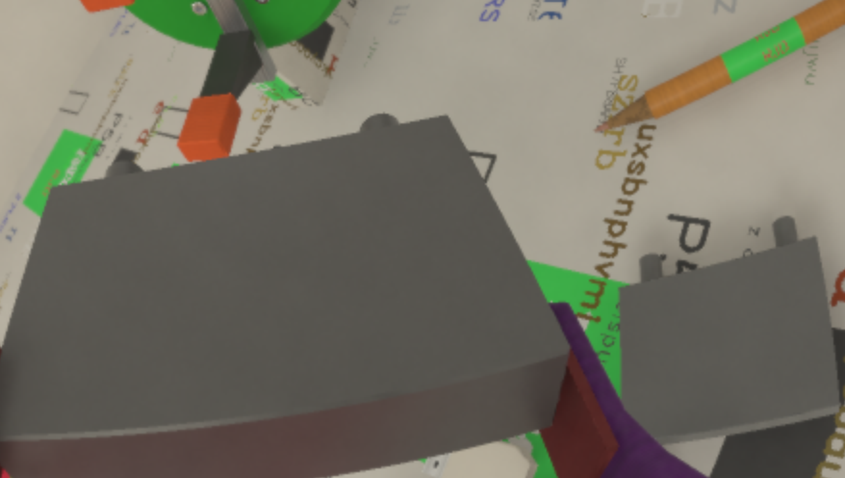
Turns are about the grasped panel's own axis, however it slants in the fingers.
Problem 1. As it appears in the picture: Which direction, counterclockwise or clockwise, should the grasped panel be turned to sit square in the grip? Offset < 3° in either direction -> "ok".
Clockwise
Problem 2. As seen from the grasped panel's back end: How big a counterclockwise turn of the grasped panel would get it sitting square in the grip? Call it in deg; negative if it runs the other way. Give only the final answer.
-9
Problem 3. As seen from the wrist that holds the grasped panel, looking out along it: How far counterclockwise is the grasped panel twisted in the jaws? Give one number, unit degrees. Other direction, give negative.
9
